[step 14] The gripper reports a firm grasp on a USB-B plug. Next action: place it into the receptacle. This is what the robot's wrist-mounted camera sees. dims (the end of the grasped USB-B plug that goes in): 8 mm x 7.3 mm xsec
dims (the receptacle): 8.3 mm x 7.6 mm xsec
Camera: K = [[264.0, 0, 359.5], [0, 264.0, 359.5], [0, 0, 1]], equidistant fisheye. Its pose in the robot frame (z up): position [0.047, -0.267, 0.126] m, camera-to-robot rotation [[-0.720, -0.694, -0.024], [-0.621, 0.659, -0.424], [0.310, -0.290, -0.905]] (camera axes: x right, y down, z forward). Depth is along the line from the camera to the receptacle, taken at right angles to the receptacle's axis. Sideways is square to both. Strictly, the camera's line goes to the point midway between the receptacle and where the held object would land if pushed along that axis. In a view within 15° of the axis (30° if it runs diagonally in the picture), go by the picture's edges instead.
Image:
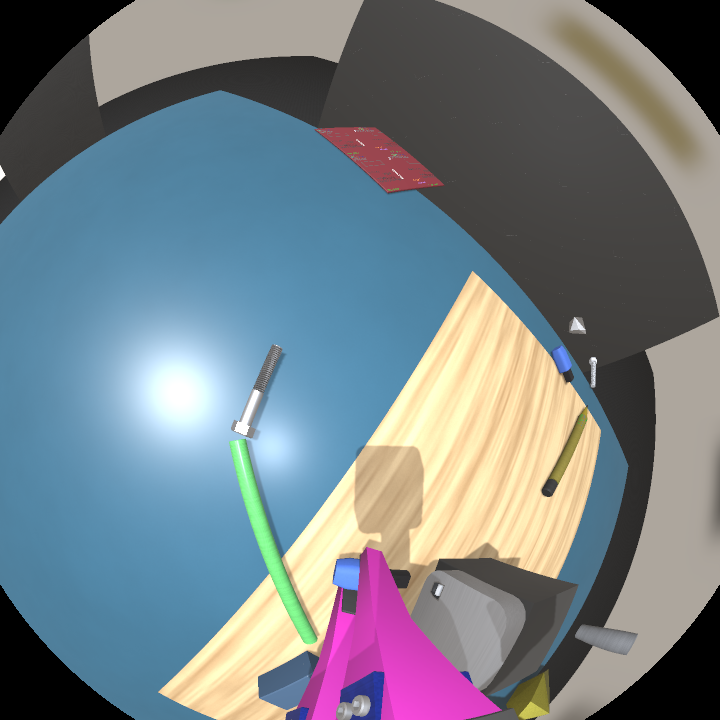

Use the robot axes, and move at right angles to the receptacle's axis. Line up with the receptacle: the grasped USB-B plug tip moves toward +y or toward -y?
+y
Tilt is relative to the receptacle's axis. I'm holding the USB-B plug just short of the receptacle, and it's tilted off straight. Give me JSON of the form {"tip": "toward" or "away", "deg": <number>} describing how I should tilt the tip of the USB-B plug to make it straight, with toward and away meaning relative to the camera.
{"tip": "away", "deg": 15}
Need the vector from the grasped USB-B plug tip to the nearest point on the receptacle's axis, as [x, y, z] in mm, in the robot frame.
[-2.2, 5.2, 3.1]
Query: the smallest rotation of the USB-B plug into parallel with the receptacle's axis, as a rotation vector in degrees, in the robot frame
[5, -12, -7]
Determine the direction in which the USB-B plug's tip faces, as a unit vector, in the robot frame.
[-0.84, -0.48, 0.23]
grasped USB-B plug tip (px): (407, 578)
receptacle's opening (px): (436, 590)
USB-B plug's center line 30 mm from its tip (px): (344, 572)
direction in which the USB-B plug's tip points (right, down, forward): [0.98, 0.20, 0.01]
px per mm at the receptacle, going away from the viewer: 1.3
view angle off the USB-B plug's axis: 72°
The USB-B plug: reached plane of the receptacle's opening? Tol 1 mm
no
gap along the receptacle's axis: 17.9 mm
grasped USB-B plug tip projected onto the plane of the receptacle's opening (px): (436, 578)
